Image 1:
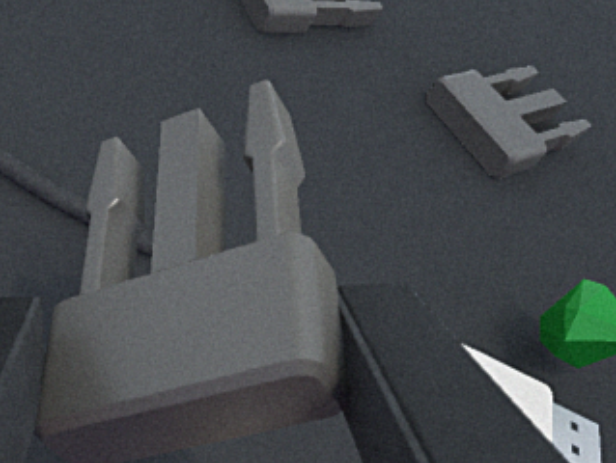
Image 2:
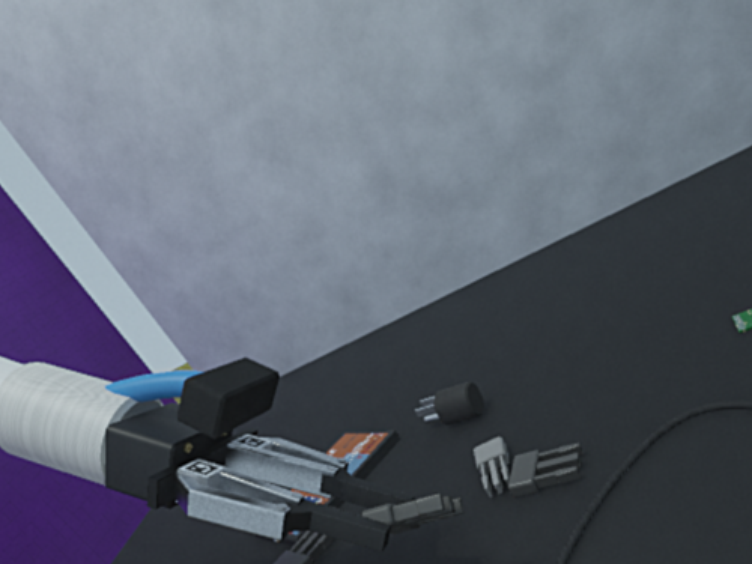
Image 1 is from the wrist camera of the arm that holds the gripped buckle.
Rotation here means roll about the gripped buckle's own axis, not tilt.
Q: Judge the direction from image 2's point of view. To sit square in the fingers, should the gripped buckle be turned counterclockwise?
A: Yes
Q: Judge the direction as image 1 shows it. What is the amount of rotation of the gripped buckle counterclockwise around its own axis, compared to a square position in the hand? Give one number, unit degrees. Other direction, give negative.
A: 27
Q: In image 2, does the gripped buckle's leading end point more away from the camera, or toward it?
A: Toward
